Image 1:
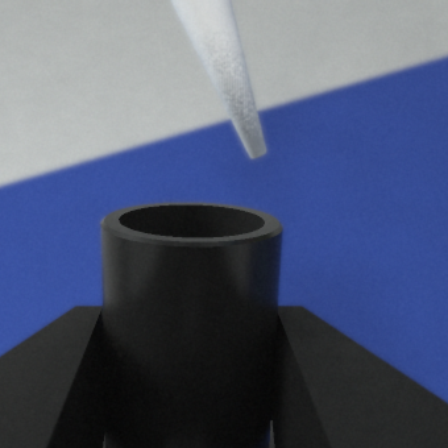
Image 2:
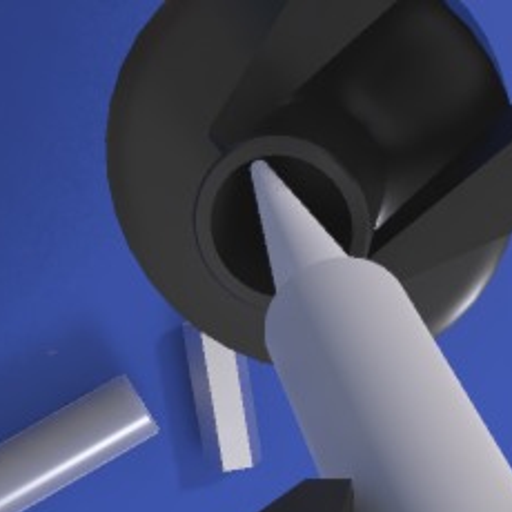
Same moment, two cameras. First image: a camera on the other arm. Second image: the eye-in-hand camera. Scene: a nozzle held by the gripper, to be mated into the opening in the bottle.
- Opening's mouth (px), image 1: [191, 219]
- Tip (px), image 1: [258, 154]
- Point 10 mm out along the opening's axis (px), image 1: [193, 126]
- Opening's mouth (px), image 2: [281, 228]
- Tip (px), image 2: [259, 168]
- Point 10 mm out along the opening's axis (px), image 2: [270, 247]
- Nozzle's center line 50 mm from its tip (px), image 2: [390, 428]
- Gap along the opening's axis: 7.8 mm
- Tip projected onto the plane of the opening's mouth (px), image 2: [268, 157]
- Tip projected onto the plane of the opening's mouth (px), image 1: [254, 230]
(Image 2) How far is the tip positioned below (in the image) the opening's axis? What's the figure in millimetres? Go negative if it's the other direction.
-7.8
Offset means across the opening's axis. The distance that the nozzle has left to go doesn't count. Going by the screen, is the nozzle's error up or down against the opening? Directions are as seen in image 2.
The error is up on the screen.
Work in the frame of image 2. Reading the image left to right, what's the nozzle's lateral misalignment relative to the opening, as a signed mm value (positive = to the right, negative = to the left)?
-0.9 mm
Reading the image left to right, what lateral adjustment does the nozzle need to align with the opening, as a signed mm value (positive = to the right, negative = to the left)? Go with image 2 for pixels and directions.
+0.9 mm
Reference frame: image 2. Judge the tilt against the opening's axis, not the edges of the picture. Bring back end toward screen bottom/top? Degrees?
Toward screen top, 15°
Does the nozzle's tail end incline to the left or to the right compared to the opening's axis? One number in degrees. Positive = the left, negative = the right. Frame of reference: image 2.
-18
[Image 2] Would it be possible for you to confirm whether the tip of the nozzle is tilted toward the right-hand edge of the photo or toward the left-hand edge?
It is tilted toward the left-hand edge.
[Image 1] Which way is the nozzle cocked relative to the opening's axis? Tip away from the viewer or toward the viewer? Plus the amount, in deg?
Away, 7°
